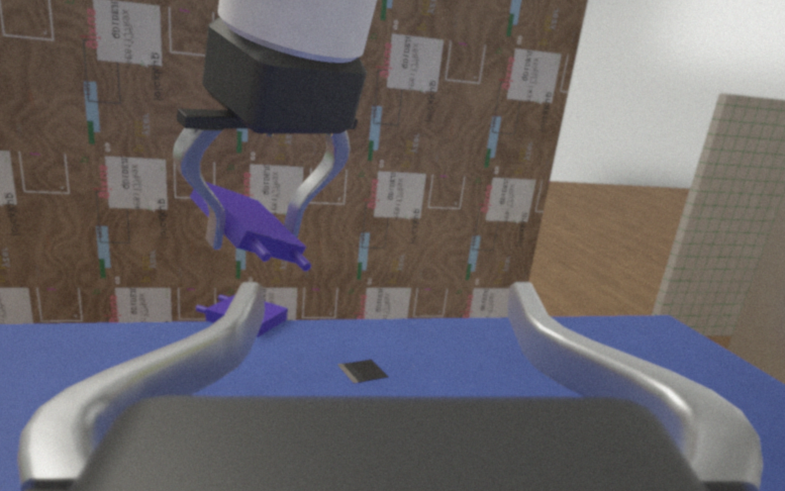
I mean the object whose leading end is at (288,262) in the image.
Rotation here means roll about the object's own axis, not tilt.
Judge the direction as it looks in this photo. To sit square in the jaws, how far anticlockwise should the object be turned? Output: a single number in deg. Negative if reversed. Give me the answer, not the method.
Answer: 22

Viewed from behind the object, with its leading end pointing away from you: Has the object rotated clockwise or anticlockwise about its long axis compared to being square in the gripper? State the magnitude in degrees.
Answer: anticlockwise, 22°

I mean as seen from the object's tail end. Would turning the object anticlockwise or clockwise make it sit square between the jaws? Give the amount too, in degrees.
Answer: clockwise, 22°

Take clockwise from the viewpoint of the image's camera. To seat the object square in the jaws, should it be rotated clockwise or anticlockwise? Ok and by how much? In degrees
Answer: anticlockwise, 22°
